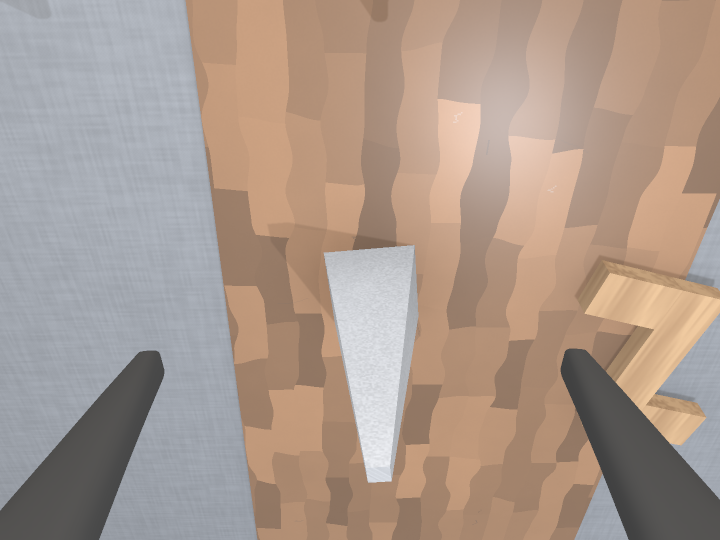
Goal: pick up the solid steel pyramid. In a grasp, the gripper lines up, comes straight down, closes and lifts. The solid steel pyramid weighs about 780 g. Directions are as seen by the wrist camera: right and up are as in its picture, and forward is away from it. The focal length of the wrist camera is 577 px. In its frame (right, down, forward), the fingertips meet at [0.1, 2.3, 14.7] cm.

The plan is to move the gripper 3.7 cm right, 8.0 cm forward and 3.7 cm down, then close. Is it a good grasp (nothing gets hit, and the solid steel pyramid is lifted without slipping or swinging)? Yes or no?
No
